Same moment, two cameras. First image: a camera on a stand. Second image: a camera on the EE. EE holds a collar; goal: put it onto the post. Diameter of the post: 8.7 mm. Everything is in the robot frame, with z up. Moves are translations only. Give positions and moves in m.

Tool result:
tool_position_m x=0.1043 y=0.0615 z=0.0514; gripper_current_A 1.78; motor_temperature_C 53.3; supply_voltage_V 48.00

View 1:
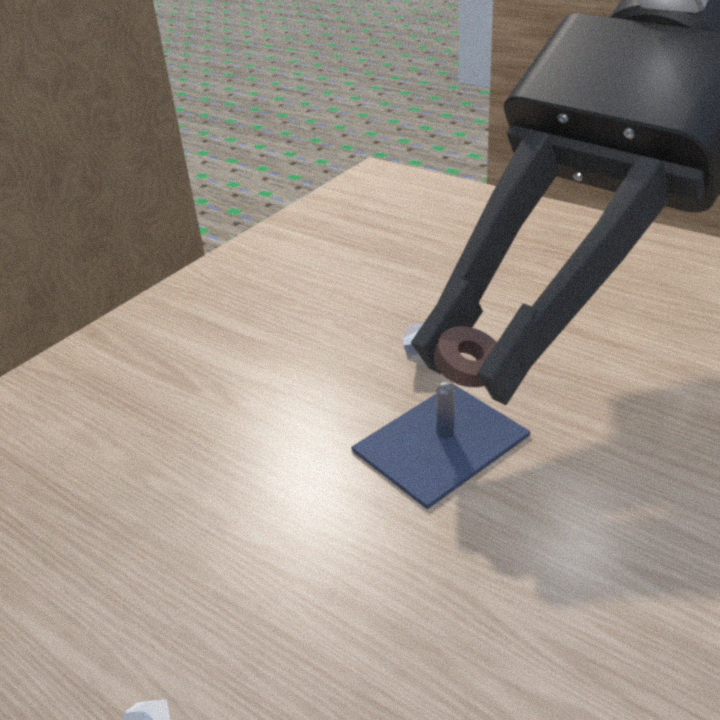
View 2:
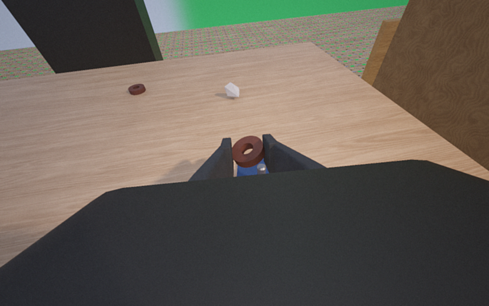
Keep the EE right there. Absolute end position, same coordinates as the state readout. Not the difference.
x=0.1043 y=0.0615 z=0.0514

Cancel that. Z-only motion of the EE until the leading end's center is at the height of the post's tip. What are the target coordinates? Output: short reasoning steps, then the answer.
Now at x=0.1043 y=0.0615 z=0.0514
Move by x=0.0000 y=0.0000 z=-0.0188
x: 0.1043 + 0.0000 = 0.1043
y: 0.0615 + 0.0000 = 0.0615
z: 0.0514 - 0.0188 = 0.0326
Answer: x=0.1043 y=0.0615 z=0.0326
